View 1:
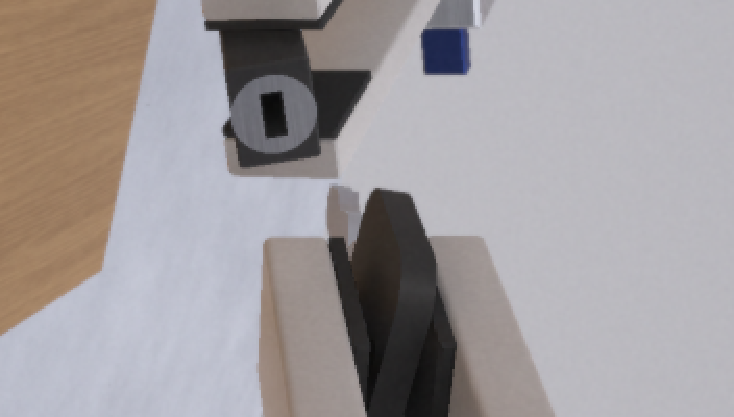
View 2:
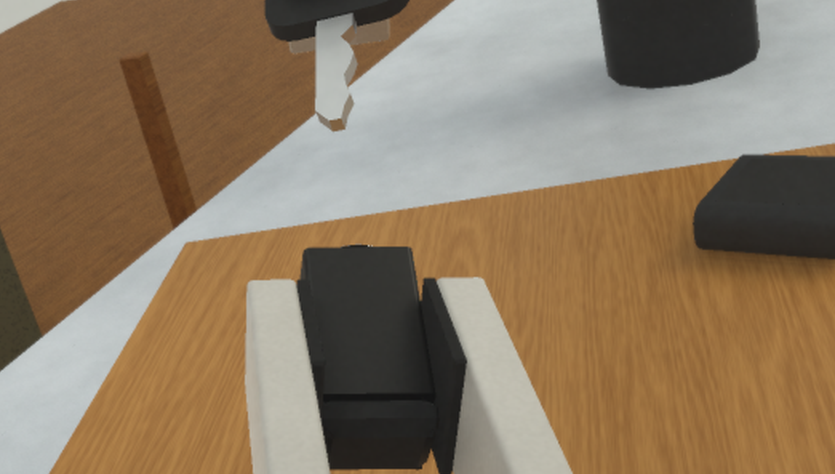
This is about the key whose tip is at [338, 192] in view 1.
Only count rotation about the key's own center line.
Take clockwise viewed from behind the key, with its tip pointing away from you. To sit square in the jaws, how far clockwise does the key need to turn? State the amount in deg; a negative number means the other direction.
-10
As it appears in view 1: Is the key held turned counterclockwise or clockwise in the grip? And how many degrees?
10 degrees clockwise
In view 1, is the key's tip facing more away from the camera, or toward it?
away
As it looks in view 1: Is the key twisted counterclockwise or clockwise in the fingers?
clockwise
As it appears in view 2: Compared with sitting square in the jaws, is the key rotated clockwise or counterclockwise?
counterclockwise
